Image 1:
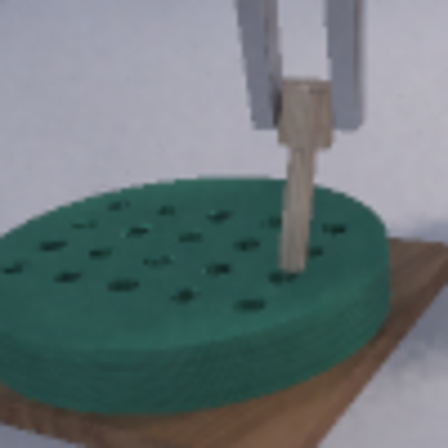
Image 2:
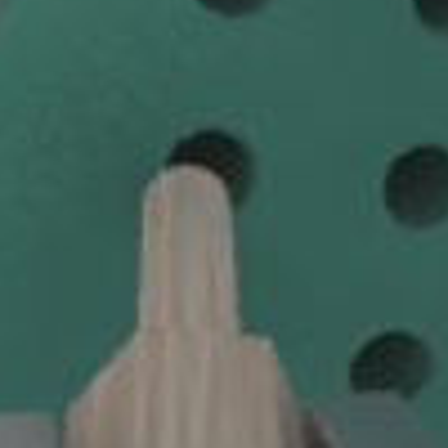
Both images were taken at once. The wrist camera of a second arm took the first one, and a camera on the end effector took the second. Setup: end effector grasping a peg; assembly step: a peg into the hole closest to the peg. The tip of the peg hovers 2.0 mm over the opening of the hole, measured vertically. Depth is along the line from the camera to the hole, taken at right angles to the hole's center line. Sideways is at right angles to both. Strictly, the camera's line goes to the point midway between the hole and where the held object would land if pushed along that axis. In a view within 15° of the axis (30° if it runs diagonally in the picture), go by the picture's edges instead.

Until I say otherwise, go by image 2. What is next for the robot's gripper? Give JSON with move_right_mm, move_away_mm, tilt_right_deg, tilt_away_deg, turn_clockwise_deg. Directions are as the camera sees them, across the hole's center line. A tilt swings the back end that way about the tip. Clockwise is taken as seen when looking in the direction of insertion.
{"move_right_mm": 3.2, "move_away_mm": -0.5, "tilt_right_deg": 10, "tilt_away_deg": -1, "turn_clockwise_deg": 0}
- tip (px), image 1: (291, 268)
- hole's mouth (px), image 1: (281, 276)
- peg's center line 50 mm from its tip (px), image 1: (307, 105)
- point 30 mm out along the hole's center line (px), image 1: (272, 182)
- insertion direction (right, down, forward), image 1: [0.07, 0.93, 0.37]
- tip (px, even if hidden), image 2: (186, 202)
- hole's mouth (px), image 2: (209, 175)
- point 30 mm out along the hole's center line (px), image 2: (276, 288)
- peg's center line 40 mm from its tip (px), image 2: (190, 427)
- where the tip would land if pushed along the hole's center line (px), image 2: (182, 195)
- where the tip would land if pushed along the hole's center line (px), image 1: (291, 274)
